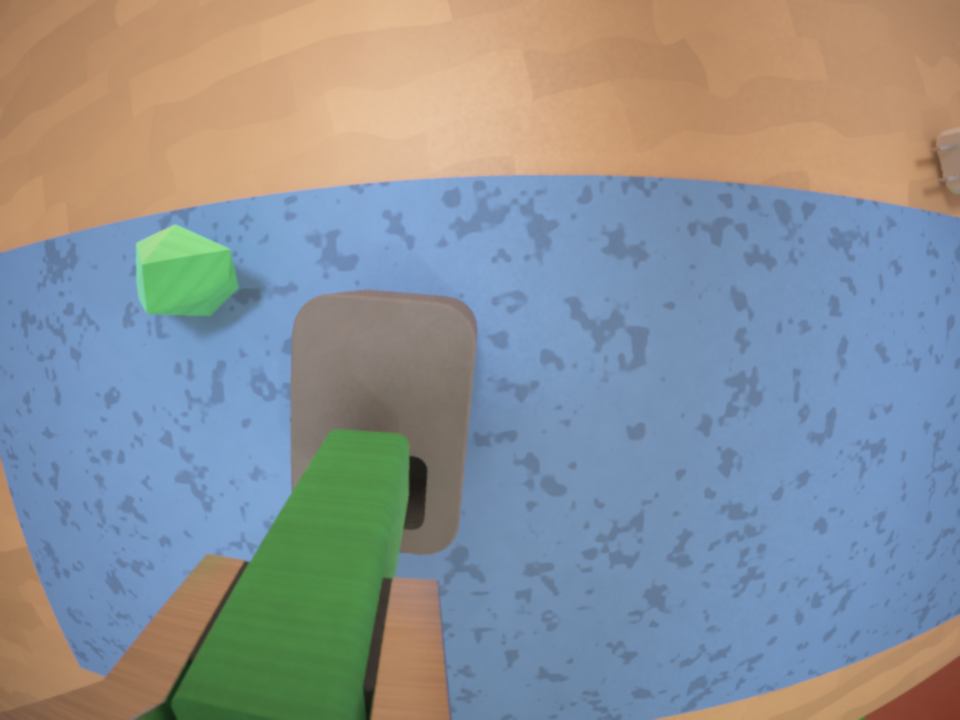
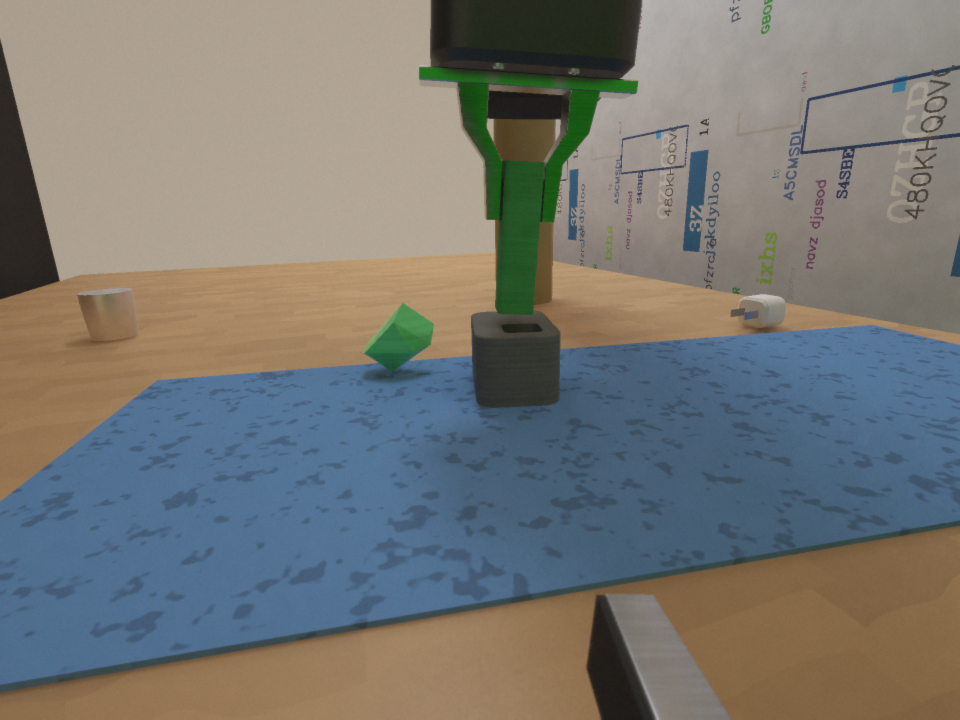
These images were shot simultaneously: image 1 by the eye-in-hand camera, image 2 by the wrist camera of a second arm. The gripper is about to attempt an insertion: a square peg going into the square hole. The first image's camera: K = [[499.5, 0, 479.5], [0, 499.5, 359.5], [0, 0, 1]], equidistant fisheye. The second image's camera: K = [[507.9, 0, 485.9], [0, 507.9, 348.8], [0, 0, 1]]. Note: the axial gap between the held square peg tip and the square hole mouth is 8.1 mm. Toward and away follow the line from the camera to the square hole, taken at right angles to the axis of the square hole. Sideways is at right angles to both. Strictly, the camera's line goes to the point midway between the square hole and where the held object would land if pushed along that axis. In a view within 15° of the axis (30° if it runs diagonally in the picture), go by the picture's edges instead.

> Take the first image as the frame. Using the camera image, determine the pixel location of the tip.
(367, 469)
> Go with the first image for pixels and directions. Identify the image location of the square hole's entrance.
(385, 491)
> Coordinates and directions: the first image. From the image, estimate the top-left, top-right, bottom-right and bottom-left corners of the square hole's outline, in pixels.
(346, 448), (428, 457), (423, 531), (345, 521)
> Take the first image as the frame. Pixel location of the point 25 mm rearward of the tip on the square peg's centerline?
(347, 525)
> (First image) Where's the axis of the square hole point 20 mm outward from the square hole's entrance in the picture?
(368, 528)
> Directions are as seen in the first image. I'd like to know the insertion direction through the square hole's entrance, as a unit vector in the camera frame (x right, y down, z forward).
[0.00, -0.16, 0.99]
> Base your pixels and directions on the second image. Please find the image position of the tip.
(513, 310)
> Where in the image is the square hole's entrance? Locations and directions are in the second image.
(521, 327)
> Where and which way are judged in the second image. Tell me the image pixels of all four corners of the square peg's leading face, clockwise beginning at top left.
(494, 305), (527, 306), (534, 315), (498, 314)
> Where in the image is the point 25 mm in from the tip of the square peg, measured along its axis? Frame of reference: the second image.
(516, 264)
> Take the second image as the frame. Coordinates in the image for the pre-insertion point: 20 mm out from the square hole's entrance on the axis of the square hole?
(521, 291)
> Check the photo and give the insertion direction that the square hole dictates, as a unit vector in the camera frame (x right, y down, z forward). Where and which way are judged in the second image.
[0.02, 0.96, 0.27]
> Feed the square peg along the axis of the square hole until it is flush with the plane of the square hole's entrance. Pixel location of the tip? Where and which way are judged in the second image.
(513, 324)
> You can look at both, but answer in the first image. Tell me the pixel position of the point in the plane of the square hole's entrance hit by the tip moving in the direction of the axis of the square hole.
(374, 457)
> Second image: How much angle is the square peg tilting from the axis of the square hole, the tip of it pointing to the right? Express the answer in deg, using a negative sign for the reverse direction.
-3.8
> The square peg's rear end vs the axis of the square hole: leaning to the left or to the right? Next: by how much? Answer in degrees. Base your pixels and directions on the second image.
Right, 3.8 degrees
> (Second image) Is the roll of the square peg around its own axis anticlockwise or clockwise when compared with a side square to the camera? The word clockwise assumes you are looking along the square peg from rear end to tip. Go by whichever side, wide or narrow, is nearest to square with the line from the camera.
Anticlockwise
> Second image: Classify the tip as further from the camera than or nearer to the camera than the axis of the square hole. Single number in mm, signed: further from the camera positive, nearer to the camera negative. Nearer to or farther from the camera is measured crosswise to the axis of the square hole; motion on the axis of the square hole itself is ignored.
8.4
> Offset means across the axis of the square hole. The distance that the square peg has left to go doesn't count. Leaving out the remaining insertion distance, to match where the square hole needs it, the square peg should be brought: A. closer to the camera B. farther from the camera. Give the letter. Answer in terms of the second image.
A
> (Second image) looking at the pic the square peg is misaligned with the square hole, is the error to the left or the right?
to the left
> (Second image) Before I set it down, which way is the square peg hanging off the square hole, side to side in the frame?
Left
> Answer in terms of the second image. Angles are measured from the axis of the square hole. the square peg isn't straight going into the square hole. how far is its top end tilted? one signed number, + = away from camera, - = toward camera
-2.8°
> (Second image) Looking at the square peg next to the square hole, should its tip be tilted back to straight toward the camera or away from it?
Its tip should be tilted back toward the camera.
